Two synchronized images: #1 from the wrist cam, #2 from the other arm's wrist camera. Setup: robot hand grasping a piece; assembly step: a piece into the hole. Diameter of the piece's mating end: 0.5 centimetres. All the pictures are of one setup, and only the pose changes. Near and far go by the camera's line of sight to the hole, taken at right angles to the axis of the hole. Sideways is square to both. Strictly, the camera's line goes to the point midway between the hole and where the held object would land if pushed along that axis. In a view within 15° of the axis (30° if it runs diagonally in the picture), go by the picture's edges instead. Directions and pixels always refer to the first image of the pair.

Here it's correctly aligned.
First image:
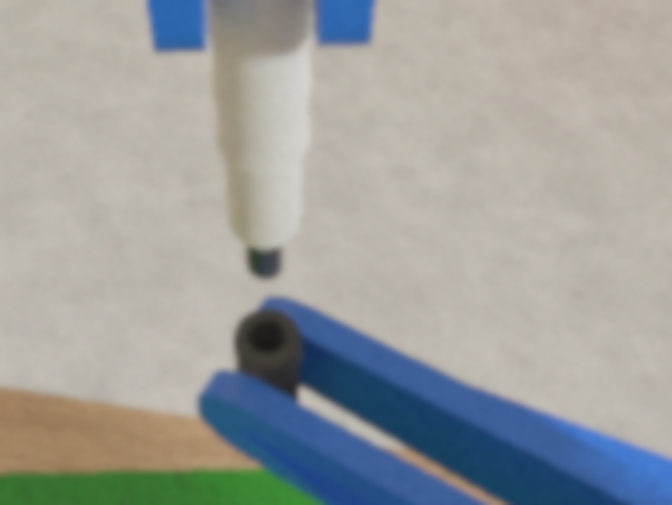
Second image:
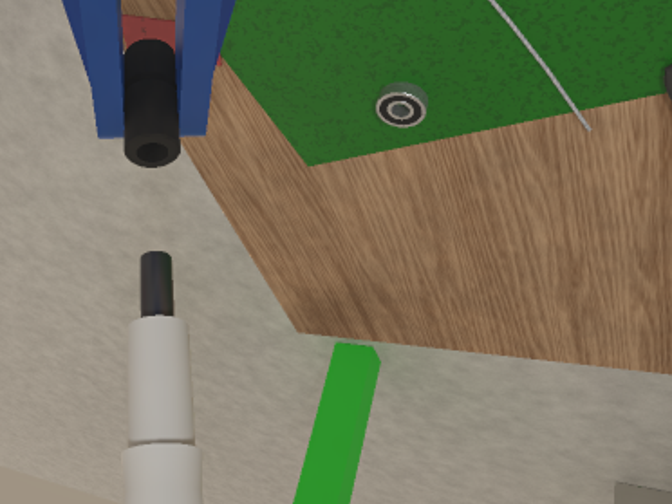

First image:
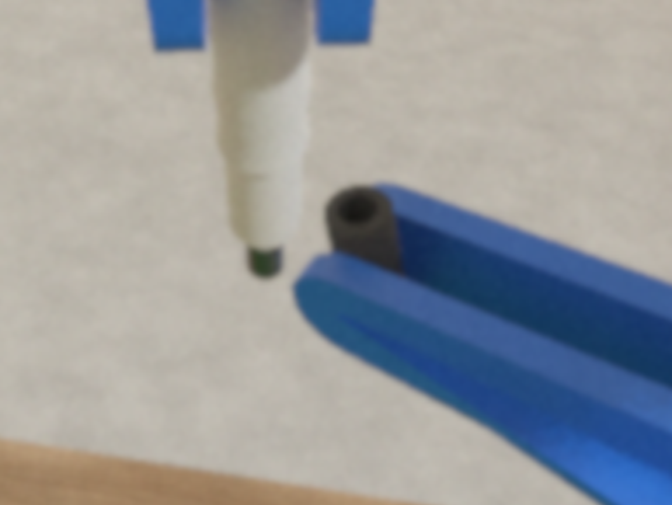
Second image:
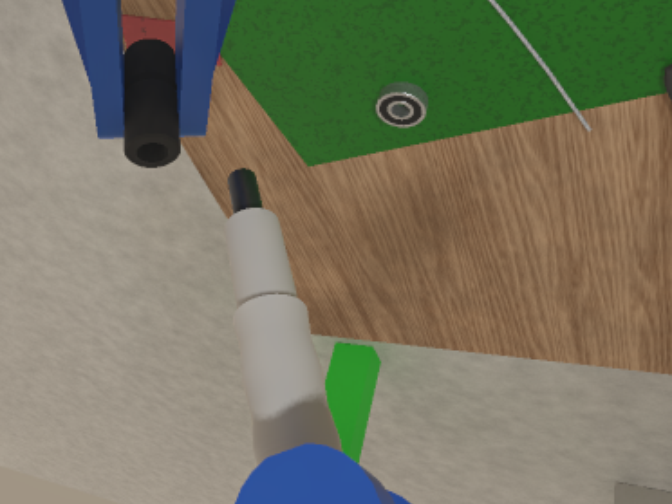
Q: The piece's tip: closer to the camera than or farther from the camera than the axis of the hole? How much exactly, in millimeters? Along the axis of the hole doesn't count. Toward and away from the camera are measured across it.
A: 8.2 mm closer
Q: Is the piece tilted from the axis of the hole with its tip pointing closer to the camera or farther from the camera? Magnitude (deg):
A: 9 deg farther
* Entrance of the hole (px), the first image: (357, 209)
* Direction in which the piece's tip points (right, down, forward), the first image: [0.03, 0.59, 0.80]

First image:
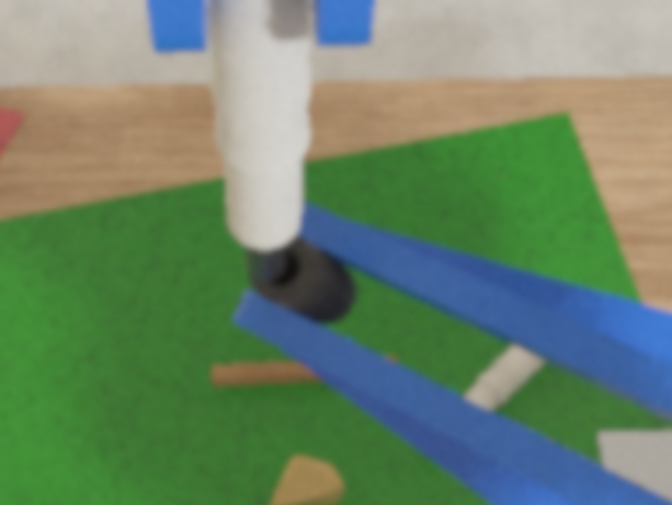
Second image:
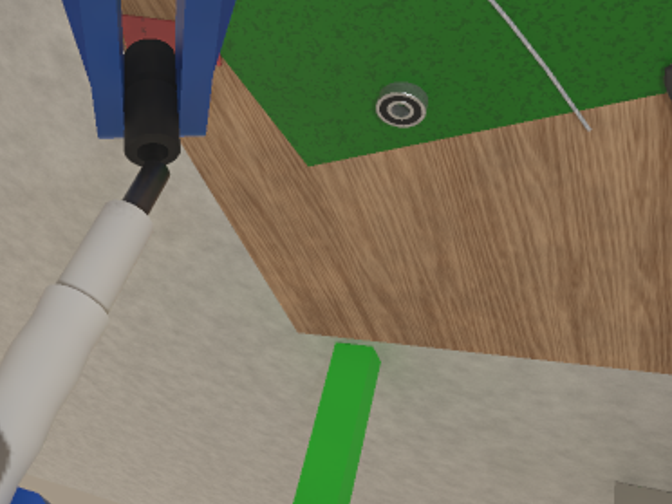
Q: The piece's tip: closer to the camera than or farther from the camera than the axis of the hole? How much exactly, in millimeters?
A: 1.0 mm farther
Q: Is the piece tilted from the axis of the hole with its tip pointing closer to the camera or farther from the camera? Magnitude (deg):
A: 4 deg farther
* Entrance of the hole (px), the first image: (280, 266)
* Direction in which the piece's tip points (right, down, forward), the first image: [0.03, 0.59, 0.80]

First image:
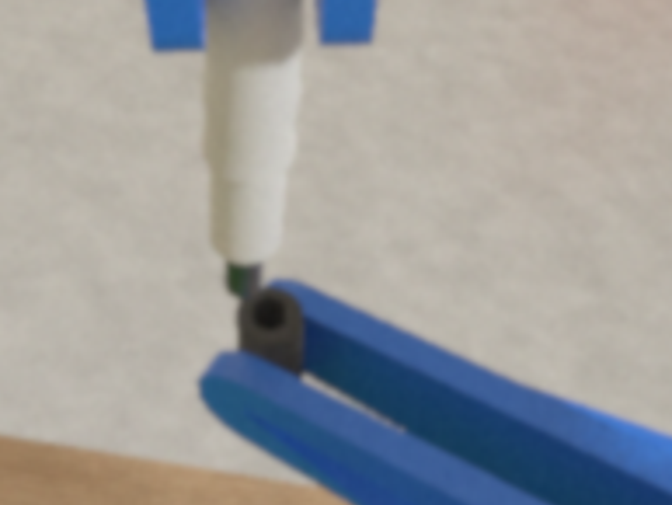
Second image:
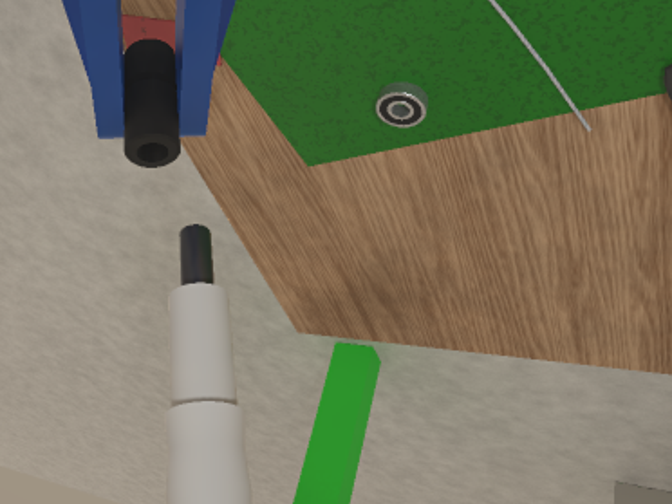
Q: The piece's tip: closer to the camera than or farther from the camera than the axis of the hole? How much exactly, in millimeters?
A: 5.2 mm closer
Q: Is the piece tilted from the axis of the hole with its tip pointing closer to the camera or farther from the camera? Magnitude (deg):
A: 1 deg farther
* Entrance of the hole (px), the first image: (269, 313)
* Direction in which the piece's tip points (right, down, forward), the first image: [-0.02, 0.63, 0.77]

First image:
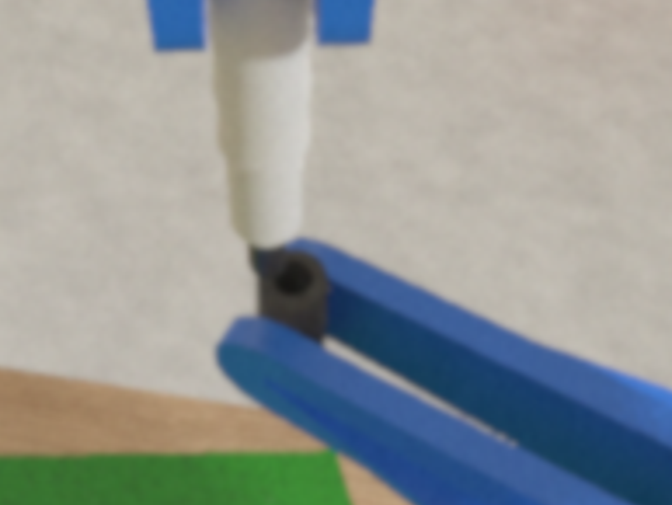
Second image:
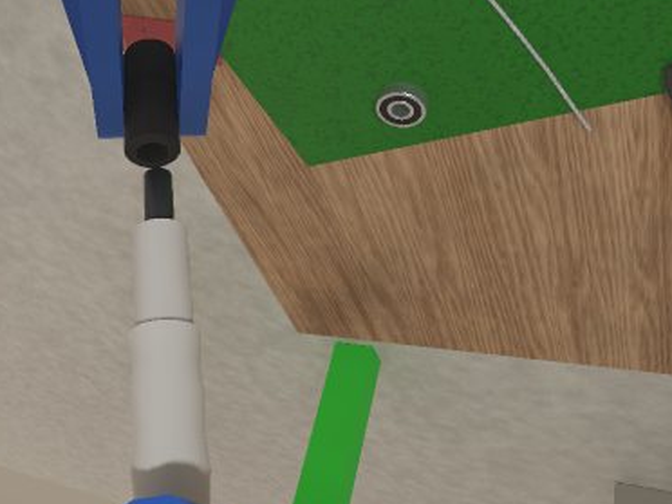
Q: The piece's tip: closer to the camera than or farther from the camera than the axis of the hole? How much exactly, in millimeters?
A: 1.0 mm farther
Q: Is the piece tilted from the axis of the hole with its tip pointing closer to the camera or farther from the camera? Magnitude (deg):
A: 0 deg
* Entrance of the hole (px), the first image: (292, 278)
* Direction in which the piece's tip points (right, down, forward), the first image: [0.03, 0.59, 0.81]

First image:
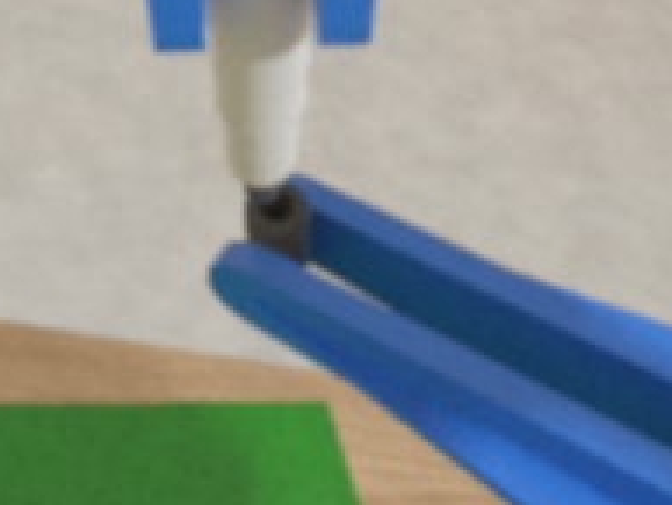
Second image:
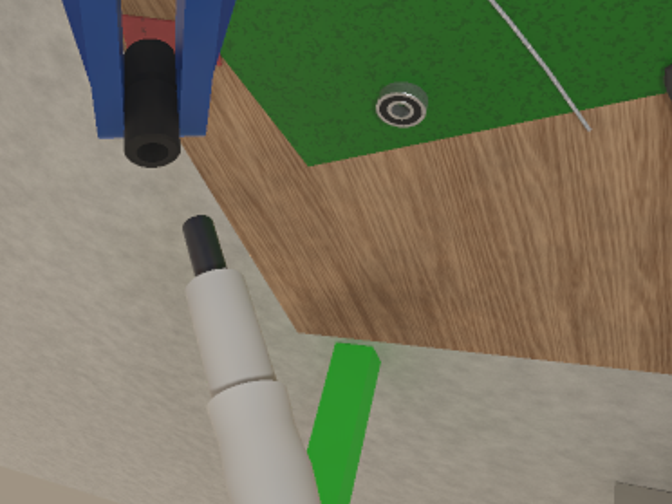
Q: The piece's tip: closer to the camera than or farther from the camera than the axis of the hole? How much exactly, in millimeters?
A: 6.5 mm closer
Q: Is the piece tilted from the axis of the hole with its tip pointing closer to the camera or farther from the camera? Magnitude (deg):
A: 11 deg farther
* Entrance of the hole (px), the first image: (276, 205)
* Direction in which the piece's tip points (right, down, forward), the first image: [0.02, 0.41, 0.91]
